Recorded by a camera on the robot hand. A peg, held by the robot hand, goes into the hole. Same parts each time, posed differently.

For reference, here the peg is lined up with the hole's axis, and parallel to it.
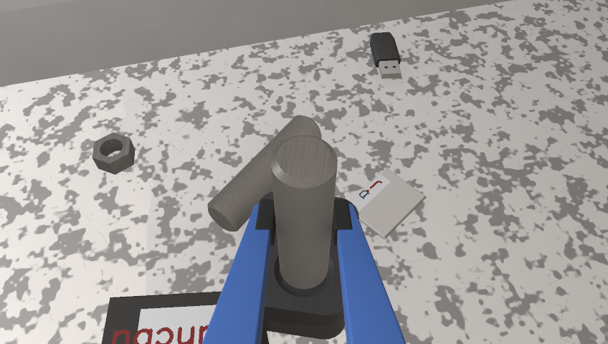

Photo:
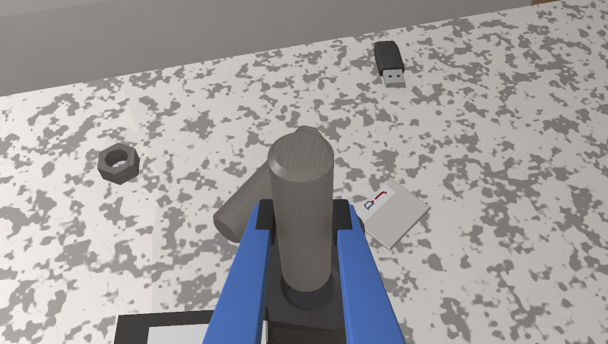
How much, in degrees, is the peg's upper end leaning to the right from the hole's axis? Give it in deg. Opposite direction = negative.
-2
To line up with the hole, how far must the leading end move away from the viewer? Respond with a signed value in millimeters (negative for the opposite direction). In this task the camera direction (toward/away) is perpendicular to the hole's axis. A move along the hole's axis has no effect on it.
-2.9
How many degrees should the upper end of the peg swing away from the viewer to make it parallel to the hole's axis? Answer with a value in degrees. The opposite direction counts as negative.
-2

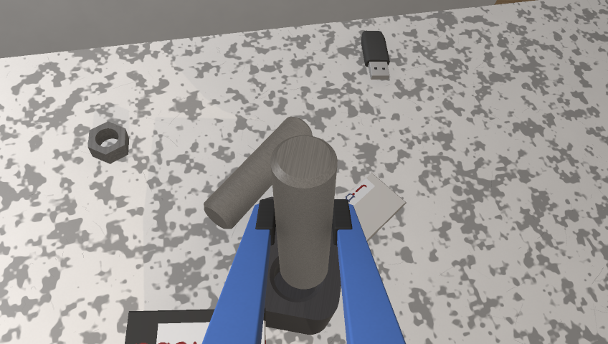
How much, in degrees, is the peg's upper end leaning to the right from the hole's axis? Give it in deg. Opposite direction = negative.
-7
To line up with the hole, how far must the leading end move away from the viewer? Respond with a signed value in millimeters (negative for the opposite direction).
3.5
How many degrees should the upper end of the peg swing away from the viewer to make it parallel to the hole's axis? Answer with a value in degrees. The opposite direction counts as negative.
-5

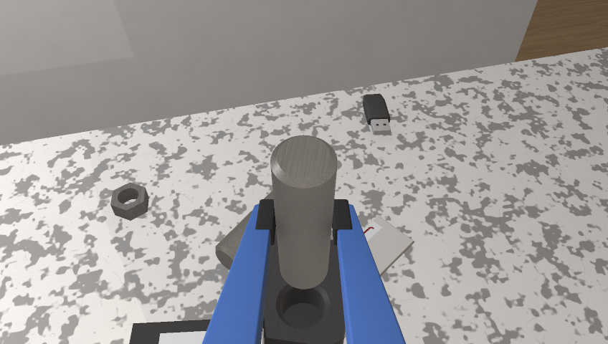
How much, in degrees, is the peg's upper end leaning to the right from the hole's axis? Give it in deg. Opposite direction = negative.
0
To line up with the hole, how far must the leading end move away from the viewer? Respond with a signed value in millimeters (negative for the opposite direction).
0.0
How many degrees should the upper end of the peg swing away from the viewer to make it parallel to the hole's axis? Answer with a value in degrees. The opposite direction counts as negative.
6

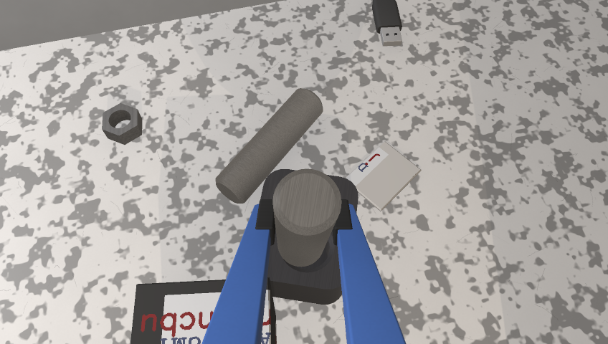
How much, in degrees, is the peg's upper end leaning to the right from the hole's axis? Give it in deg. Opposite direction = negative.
1
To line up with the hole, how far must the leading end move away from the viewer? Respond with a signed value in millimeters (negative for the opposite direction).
3.4
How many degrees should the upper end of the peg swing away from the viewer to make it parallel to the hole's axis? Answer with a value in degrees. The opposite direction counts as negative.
10

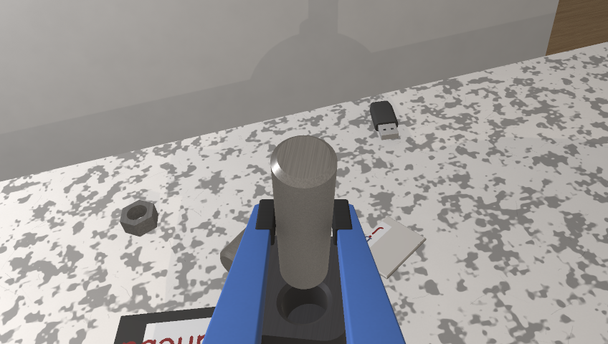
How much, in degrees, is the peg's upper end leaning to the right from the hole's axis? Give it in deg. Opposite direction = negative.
4
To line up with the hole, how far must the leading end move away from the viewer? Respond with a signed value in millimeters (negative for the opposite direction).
-0.7
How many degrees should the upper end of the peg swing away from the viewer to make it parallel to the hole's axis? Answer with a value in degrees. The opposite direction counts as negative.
12
